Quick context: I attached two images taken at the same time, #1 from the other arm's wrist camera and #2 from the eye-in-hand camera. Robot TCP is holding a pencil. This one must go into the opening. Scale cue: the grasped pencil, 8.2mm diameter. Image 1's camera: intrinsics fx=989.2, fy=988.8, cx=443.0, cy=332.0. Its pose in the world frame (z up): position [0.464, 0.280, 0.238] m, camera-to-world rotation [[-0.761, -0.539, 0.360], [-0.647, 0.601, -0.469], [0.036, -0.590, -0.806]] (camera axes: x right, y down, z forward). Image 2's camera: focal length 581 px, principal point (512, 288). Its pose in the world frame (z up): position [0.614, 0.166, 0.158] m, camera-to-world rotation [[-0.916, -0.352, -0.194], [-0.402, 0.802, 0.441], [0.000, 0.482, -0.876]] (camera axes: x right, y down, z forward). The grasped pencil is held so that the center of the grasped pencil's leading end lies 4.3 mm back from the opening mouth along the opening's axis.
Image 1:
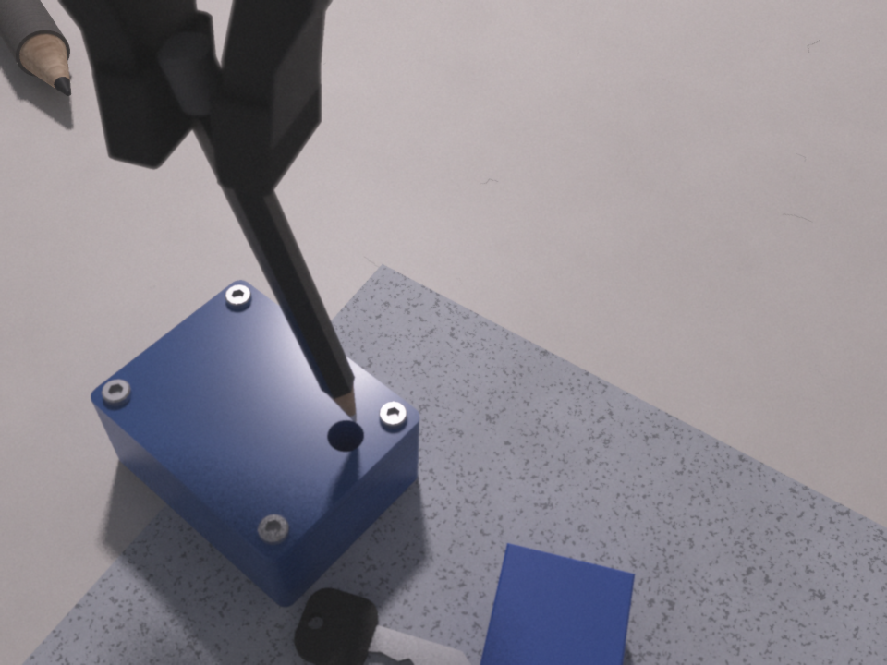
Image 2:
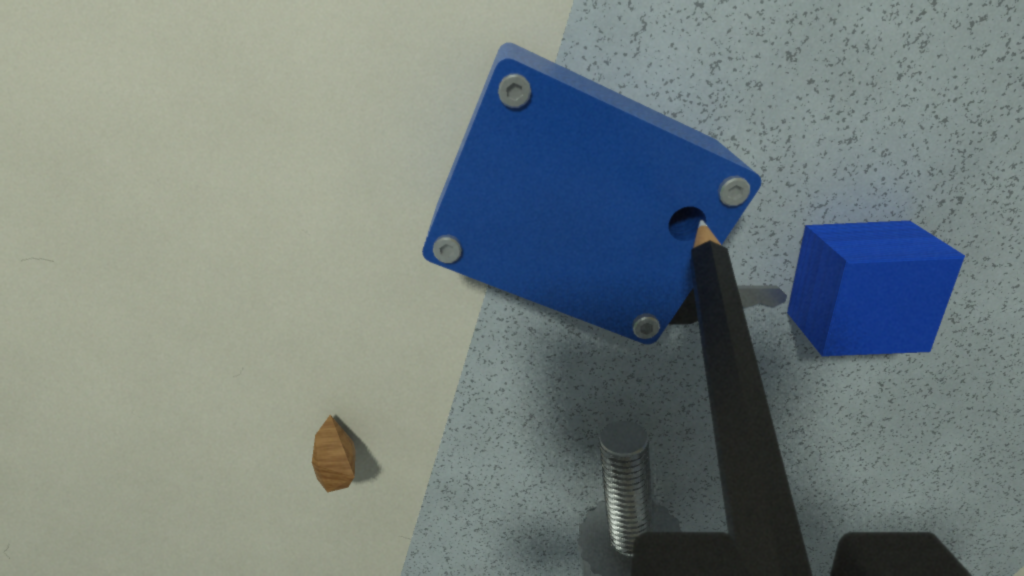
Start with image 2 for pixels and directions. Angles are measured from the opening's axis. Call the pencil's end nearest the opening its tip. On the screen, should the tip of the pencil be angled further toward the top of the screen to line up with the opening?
No

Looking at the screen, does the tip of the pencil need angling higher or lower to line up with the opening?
Lower

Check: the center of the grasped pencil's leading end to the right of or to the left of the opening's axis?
right

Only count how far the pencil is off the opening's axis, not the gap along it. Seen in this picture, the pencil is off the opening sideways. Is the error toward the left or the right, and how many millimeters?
Toward the right, 2 mm

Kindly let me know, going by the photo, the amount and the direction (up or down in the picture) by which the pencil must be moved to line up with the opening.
Down, 2 mm

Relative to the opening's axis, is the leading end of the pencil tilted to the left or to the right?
right

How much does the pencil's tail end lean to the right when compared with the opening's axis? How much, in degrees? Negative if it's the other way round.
-11
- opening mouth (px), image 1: (345, 435)
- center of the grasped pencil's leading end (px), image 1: (355, 420)
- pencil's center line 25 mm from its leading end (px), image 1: (328, 363)
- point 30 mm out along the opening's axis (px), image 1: (339, 365)
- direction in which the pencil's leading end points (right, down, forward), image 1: [0.16, 0.57, 0.81]
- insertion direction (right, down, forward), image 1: [-0.04, 0.59, 0.81]
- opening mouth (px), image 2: (687, 224)
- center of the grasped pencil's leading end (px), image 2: (701, 222)
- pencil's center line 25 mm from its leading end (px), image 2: (712, 278)
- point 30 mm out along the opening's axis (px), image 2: (728, 284)
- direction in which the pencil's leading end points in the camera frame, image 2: [0.18, -0.53, 0.83]
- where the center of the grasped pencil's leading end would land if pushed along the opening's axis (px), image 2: (696, 214)
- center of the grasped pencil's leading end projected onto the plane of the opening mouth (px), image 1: (355, 429)

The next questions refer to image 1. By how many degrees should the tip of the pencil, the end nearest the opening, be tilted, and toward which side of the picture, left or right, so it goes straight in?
11° to the left

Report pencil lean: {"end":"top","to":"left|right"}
{"end":"top","to":"left"}
